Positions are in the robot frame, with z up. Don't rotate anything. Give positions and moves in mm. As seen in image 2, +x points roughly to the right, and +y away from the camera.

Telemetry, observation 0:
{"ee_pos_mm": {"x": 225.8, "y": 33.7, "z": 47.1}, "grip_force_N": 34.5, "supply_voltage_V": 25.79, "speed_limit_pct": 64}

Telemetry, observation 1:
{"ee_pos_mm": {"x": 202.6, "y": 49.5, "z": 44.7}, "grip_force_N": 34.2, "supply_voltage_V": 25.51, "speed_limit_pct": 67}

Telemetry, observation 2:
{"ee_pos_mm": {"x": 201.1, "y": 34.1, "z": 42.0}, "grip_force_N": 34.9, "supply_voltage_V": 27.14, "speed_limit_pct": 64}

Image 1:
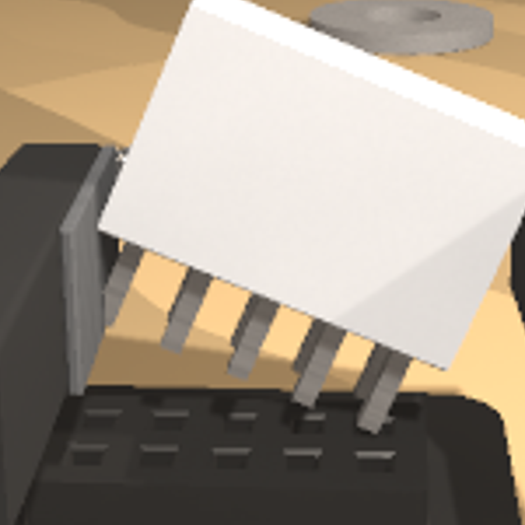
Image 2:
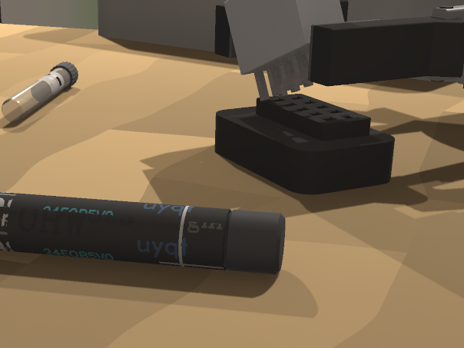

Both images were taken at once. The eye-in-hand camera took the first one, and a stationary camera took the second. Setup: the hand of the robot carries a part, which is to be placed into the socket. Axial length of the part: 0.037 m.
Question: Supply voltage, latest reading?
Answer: 27.14 V
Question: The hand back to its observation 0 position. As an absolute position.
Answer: {"x": 225.8, "y": 33.7, "z": 47.1}
